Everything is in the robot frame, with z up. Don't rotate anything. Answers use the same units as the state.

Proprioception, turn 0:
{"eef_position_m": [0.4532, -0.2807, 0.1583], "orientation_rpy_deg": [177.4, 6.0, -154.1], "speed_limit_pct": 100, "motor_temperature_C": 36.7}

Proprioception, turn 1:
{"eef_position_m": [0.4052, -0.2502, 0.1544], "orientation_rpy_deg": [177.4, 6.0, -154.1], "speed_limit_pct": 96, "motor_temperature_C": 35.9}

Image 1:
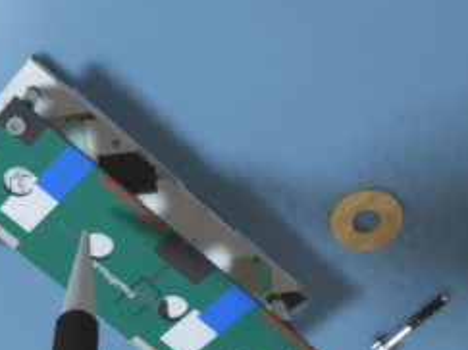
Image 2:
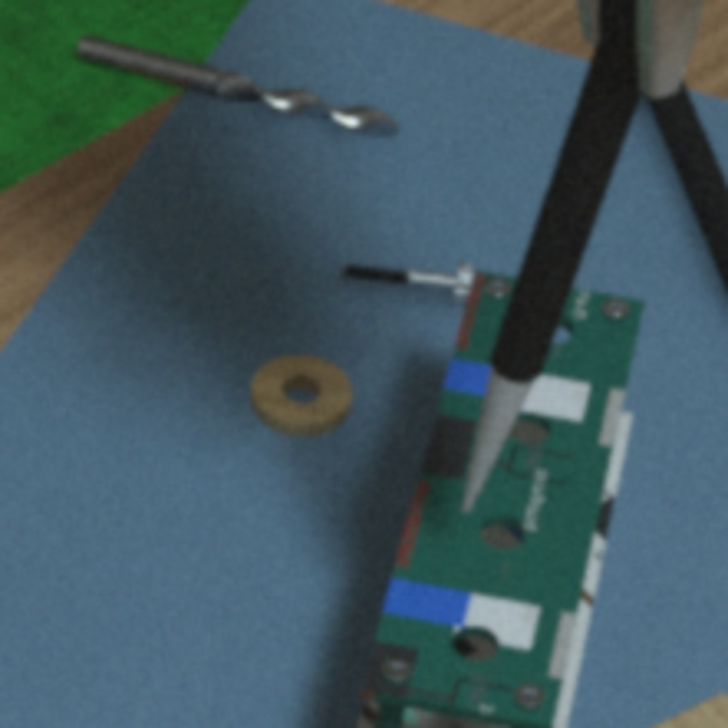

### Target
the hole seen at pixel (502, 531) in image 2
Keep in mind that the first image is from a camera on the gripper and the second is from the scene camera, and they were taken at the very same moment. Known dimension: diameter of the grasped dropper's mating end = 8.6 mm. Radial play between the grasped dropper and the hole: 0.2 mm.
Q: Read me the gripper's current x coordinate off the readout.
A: 0.4052 m
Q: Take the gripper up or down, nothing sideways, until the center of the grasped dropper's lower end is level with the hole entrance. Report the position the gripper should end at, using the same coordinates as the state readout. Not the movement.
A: [0.4052, -0.2502, 0.1406]
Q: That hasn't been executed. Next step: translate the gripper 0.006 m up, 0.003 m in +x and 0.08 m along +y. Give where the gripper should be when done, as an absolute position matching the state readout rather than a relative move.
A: [0.4082, -0.1702, 0.1604]
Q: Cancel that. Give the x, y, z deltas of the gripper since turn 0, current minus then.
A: [-0.0480, 0.0305, -0.0039]
